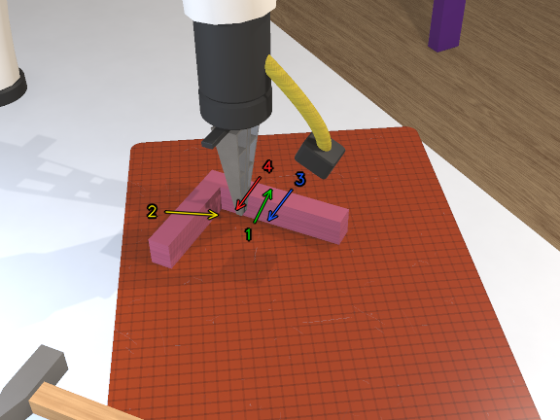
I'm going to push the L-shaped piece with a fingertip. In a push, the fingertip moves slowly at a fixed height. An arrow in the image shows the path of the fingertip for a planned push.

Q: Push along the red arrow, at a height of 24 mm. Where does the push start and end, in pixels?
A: From (259, 177) to (237, 209)

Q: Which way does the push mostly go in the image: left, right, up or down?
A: down

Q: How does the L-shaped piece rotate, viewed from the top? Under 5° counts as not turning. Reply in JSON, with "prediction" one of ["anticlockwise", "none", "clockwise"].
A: {"prediction": "none"}
